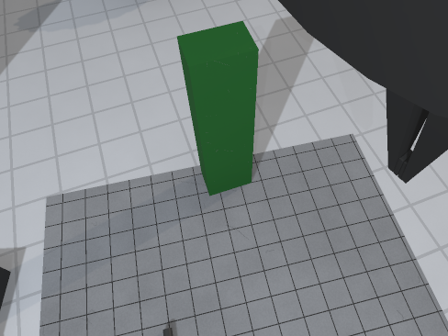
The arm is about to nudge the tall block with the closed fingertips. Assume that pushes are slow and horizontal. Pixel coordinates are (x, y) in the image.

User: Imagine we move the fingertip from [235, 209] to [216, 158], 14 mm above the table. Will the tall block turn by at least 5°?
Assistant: Yes
